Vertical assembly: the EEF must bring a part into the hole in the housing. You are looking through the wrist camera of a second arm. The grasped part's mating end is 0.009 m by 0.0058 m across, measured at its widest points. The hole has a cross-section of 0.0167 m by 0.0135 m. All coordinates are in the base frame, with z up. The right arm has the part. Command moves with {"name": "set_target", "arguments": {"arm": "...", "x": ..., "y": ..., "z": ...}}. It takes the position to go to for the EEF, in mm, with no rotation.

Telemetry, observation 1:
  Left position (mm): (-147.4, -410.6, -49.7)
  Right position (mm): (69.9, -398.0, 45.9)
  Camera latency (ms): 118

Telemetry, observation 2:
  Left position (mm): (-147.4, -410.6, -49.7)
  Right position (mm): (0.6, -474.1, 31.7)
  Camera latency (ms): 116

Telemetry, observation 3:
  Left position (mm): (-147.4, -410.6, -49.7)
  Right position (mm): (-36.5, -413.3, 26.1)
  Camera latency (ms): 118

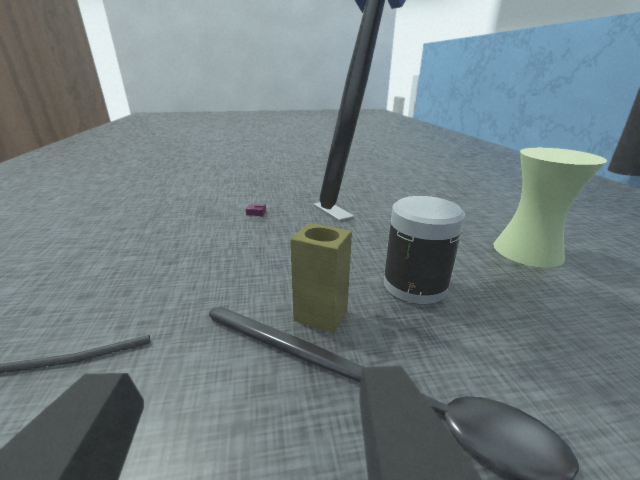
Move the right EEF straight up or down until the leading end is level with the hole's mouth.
{"name": "set_target", "arguments": {"arm": "right", "x": -36.5, "y": -413.3, "z": 19.8}}
